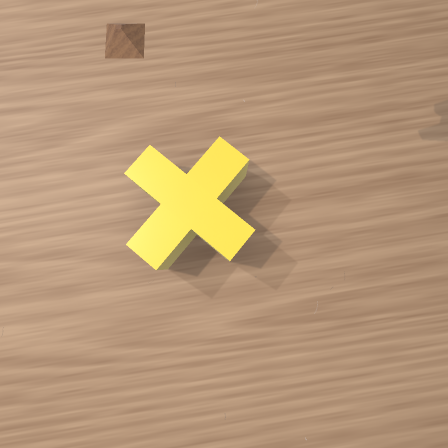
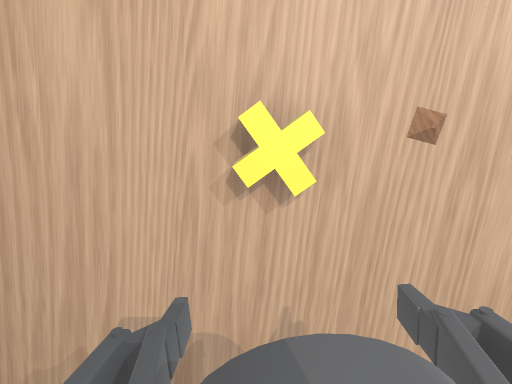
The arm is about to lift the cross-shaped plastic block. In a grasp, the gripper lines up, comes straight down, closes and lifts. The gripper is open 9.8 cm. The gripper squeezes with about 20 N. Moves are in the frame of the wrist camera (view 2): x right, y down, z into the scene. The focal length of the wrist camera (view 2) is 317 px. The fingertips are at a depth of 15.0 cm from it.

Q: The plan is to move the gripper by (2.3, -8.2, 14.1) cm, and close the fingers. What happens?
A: A finger hits the cross-shaped plastic block on the way in.

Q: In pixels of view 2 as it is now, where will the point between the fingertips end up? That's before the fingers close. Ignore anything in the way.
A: (299, 162)

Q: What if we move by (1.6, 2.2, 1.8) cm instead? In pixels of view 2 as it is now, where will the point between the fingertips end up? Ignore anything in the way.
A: (318, 335)

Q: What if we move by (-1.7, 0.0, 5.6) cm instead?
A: (256, 275)

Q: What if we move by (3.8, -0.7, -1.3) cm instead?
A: (383, 301)

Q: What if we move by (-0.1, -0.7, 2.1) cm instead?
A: (285, 279)
